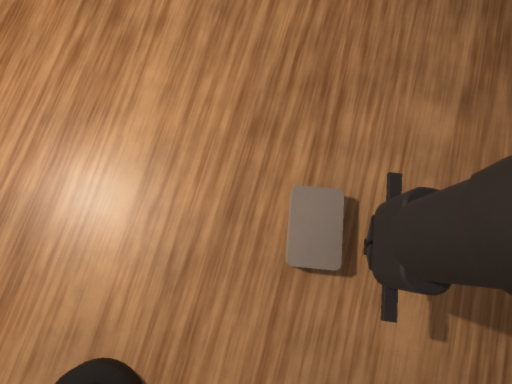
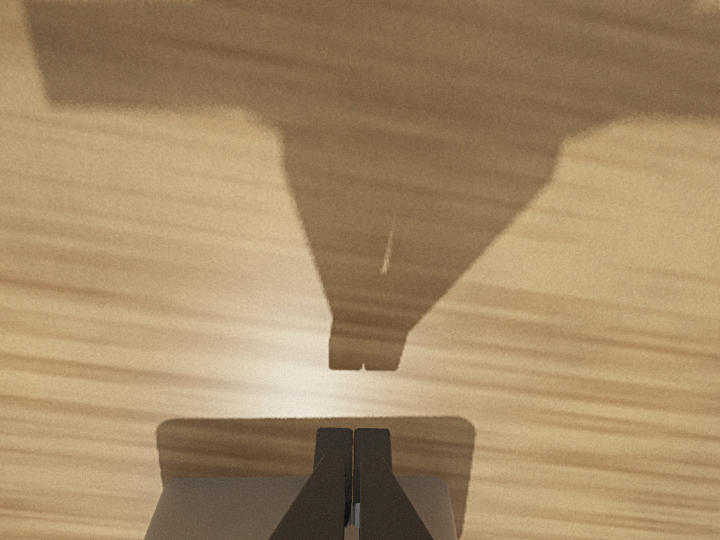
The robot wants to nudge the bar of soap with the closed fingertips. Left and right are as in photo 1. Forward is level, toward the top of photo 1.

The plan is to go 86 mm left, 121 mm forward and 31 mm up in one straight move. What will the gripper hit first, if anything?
The bar of soap
